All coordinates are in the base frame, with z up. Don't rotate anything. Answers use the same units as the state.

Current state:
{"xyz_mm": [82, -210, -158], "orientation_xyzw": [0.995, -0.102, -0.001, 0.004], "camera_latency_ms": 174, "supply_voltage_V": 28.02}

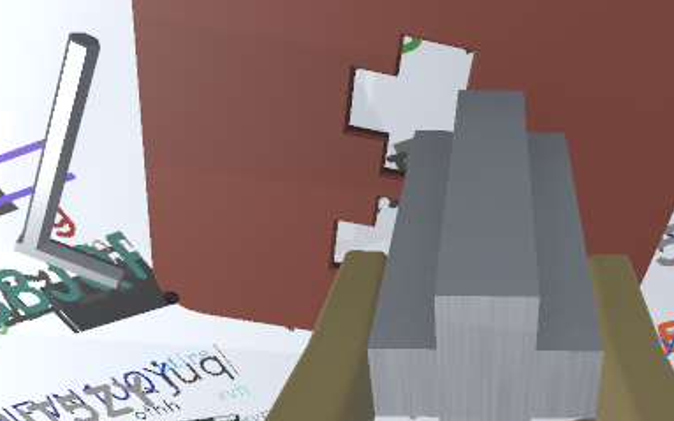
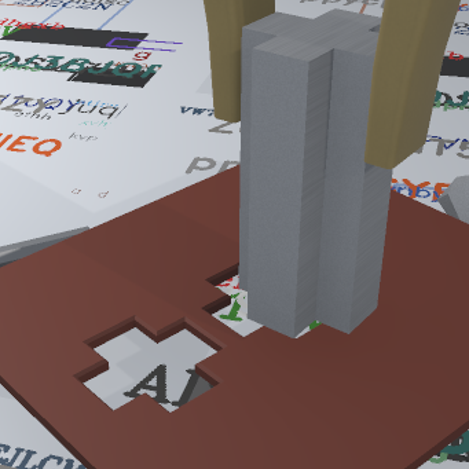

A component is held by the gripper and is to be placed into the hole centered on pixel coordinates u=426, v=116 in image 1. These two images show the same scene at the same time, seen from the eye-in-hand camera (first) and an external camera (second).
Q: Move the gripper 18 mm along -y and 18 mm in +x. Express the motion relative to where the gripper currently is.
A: [18, -18, 0]
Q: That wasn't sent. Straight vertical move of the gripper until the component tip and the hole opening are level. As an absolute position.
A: [82, -210, -169]
